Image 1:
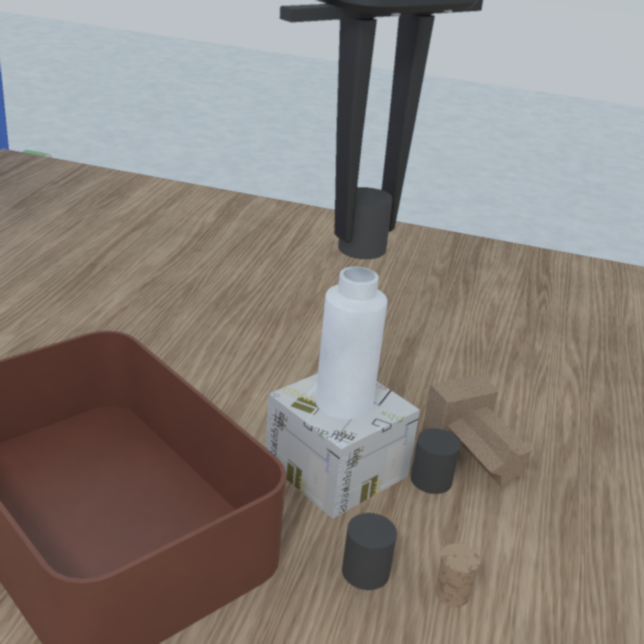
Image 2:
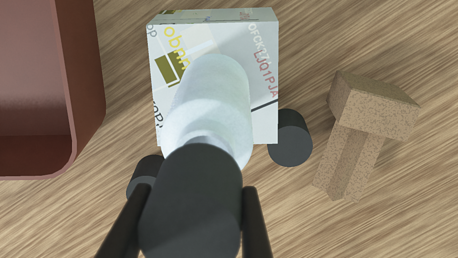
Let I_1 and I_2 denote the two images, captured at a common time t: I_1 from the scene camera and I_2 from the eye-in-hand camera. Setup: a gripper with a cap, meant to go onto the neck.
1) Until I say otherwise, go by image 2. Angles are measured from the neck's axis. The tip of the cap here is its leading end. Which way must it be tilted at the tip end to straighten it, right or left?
left
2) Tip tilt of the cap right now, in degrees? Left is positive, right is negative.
-2°
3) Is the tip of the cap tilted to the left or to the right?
The tip is tilted to the right.
